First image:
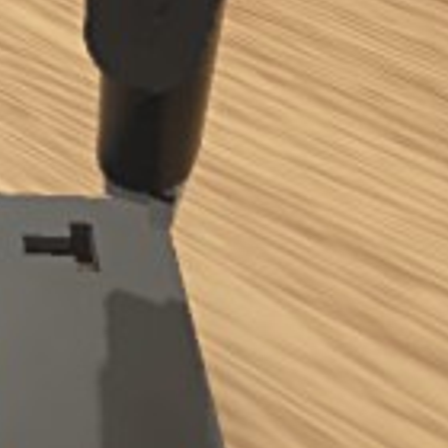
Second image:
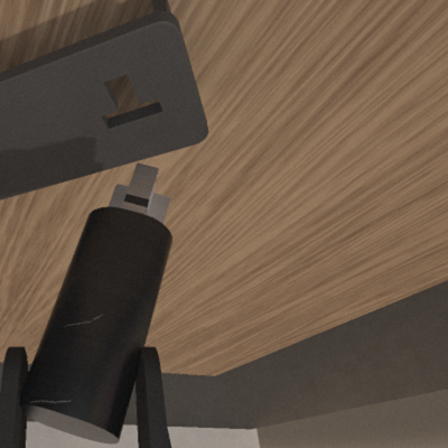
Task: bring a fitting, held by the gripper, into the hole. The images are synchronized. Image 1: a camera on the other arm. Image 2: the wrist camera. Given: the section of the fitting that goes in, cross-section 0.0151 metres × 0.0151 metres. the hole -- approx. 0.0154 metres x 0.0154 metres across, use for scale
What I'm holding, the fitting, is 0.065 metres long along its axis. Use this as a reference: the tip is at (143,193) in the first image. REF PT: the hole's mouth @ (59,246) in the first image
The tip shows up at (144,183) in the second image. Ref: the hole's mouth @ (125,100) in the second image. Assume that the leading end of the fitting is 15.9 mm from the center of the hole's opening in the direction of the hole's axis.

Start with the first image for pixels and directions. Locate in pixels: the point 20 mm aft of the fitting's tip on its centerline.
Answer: (150,133)

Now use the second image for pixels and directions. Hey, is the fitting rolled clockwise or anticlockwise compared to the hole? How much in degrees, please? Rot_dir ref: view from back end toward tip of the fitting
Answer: 24° clockwise

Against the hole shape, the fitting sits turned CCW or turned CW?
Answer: CW

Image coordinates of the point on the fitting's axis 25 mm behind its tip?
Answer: (119,262)

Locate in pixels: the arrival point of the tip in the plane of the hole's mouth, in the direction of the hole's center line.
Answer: (140,136)

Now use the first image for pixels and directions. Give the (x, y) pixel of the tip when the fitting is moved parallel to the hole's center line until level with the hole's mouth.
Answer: (128,250)

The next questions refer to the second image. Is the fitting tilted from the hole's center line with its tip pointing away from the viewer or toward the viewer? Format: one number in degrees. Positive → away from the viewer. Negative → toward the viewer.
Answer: 6

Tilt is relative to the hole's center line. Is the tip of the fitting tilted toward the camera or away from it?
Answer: away

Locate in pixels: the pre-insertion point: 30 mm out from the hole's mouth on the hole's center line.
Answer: (133,199)

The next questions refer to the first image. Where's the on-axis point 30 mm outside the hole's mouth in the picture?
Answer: (83,131)

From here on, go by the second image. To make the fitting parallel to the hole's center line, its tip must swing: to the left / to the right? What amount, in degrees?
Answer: 18° left

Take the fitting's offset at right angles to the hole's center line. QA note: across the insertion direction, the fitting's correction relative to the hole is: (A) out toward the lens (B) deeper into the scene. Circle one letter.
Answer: A

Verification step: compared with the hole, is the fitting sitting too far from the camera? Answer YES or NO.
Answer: YES
